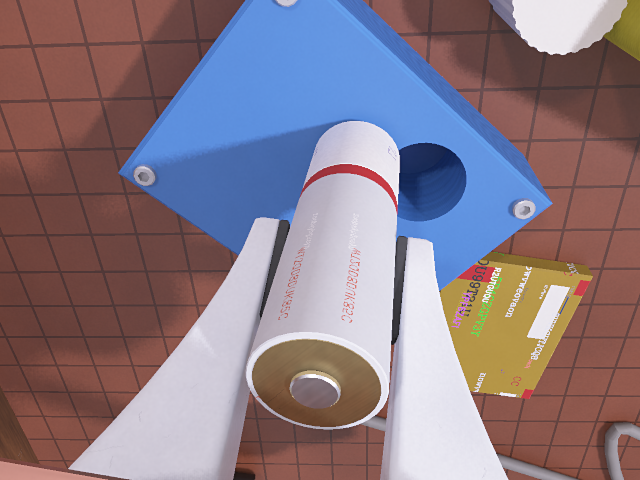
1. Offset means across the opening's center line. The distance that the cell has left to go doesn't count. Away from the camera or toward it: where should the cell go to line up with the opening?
Away from it
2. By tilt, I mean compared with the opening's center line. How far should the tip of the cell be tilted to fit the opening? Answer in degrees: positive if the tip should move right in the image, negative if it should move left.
-6°
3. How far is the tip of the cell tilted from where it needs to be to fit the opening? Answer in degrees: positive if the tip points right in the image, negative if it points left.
+6°
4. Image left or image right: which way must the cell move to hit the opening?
Image right
